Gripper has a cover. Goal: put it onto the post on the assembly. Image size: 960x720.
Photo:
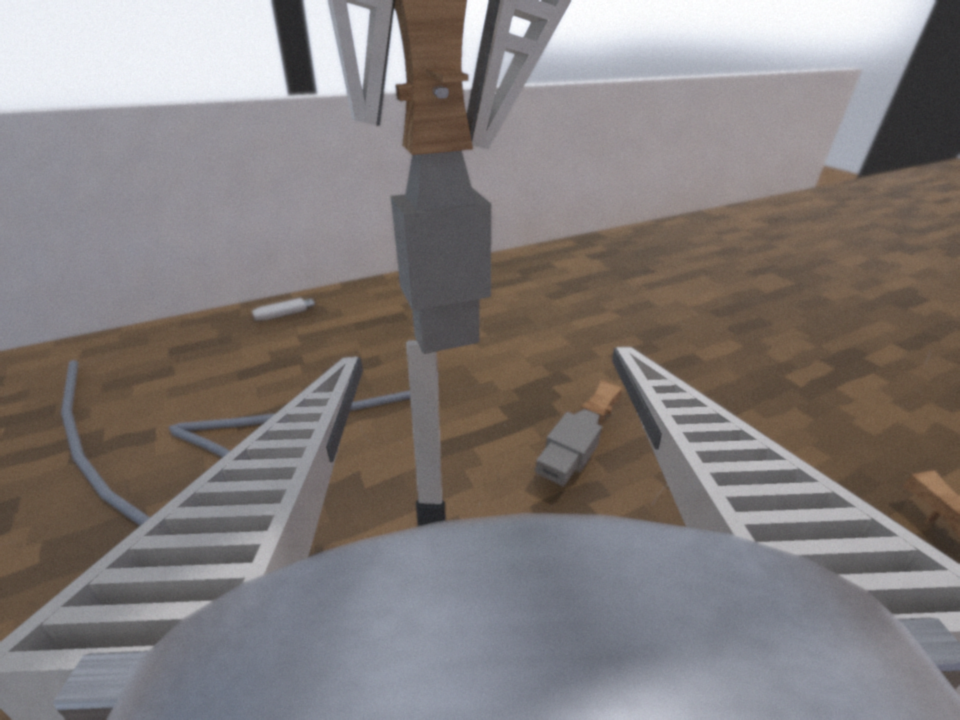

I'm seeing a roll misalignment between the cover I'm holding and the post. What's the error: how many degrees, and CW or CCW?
22° CCW
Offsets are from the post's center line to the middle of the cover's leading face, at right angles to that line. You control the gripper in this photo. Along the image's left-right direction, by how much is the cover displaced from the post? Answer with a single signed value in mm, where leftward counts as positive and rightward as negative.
-6.5 mm
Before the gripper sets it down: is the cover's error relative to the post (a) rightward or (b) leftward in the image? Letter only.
a
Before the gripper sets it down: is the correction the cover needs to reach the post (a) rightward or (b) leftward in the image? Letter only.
b
